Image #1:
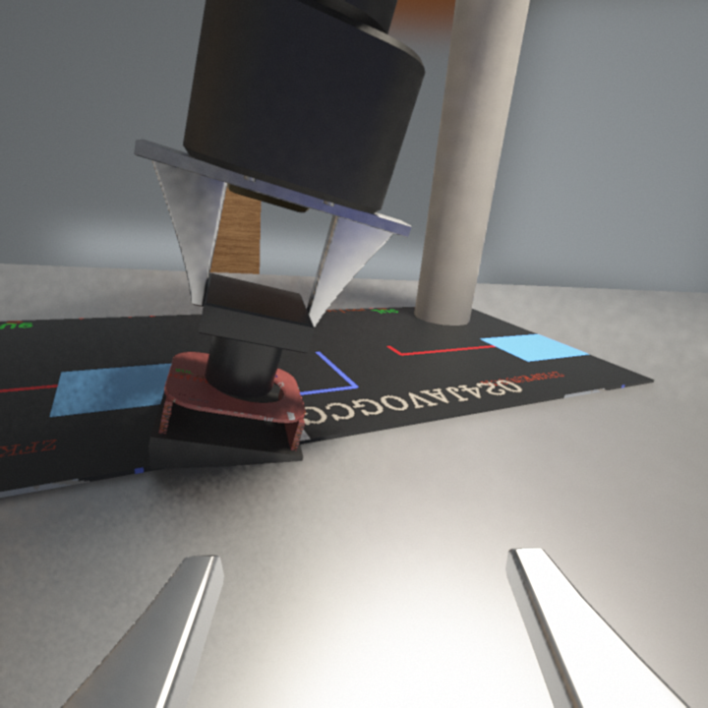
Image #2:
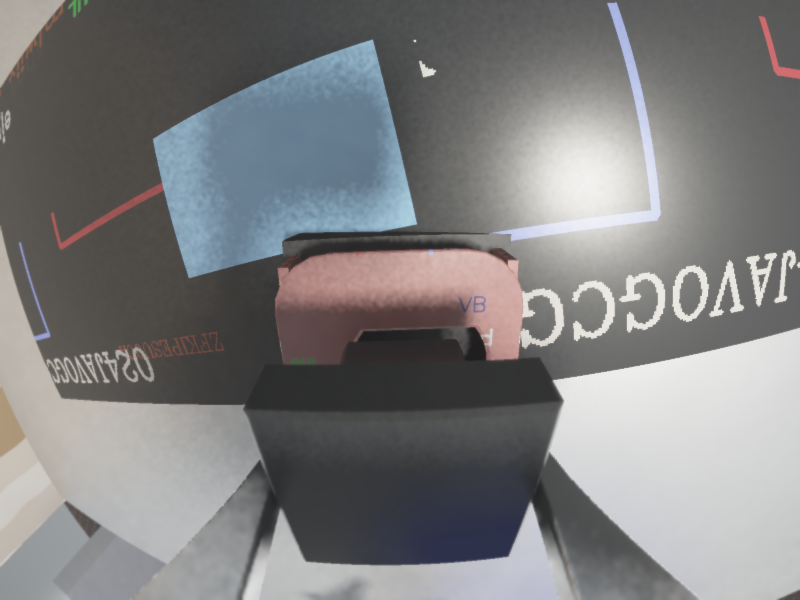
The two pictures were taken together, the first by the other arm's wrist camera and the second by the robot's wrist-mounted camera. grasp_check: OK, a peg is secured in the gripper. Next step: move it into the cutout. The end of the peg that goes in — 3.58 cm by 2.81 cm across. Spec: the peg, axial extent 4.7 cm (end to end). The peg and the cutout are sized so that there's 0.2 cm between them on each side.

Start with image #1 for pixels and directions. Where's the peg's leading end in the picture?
(239, 379)
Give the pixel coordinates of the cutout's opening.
(248, 384)
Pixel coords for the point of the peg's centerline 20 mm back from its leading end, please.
(247, 346)
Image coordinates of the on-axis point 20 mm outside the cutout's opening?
(257, 350)
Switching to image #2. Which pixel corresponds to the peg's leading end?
(402, 371)
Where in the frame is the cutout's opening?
(420, 369)
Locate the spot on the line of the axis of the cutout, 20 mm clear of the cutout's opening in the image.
(426, 409)
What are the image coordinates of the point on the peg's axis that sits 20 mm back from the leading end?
(404, 418)
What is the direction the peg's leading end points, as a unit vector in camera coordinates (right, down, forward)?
[0.00, -0.42, 0.91]
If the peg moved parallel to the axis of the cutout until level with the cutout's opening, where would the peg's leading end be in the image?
(402, 368)
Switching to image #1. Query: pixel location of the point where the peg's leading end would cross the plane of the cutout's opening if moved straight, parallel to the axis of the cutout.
(238, 382)
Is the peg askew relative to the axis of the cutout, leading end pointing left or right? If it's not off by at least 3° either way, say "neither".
neither
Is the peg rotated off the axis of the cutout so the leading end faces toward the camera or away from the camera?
away
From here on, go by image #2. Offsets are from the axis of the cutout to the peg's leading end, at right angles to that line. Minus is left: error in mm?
-5 mm
